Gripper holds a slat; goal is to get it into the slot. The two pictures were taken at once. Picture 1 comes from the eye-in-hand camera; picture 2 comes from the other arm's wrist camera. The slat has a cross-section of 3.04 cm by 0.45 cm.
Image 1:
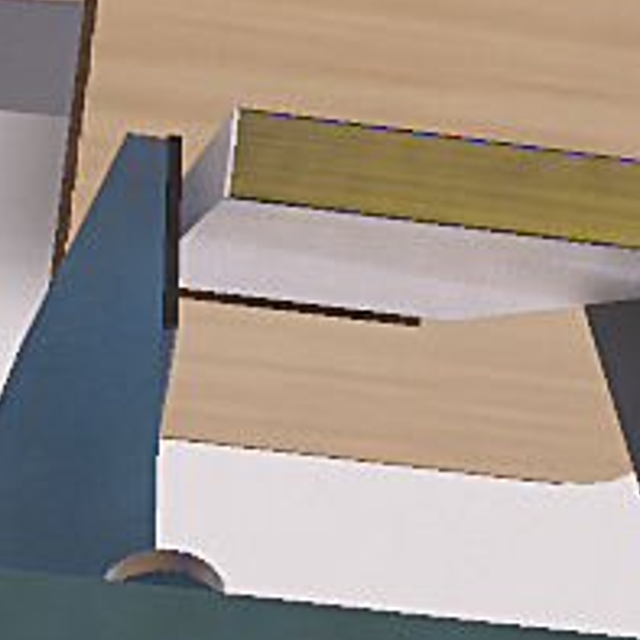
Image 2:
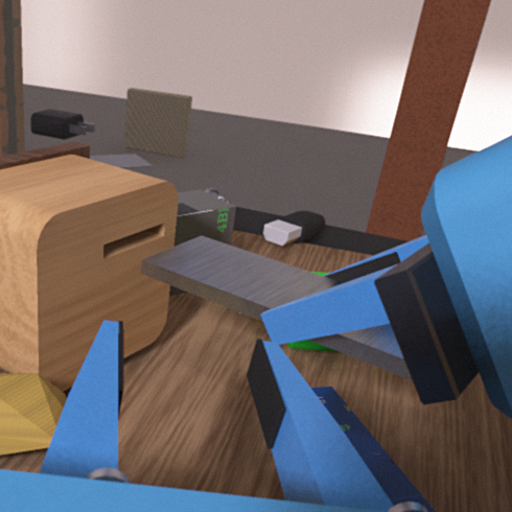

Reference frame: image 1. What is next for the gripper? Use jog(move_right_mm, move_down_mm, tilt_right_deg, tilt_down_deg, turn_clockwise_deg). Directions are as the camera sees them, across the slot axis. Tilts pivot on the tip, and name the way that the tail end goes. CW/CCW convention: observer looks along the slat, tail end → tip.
jog(0.1, 0.2, 0, 0, 0)

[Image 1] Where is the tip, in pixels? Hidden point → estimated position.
(295, 278)

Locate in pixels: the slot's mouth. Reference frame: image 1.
(276, 286)

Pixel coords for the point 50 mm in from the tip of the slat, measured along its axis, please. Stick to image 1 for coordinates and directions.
(394, 243)

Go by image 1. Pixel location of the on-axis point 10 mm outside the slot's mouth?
(289, 282)

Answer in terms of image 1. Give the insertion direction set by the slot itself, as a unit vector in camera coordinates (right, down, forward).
[-0.09, 0.06, 0.99]

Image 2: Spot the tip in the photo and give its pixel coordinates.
(172, 253)

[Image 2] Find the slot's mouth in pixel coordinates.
(135, 240)

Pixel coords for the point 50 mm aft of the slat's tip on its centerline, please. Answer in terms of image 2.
(317, 306)

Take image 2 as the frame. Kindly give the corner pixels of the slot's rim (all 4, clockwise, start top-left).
(103, 244), (165, 222), (163, 236), (103, 259)

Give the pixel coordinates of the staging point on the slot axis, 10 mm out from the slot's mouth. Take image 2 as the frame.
(159, 248)

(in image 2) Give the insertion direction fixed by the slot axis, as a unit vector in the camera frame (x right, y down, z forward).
[-0.75, -0.38, 0.54]

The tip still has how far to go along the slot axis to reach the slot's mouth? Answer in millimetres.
15 mm

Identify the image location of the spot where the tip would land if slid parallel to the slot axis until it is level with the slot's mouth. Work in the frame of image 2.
(135, 240)

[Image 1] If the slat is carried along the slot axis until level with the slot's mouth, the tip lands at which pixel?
(276, 285)
